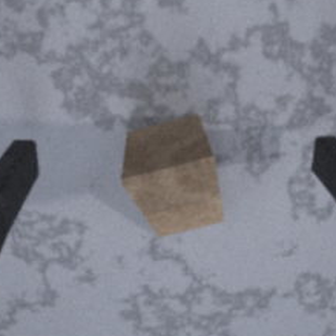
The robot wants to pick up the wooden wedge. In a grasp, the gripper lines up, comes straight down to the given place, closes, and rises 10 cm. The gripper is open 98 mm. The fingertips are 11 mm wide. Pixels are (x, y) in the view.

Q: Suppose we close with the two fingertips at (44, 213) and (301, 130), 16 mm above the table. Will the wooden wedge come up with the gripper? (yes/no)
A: yes
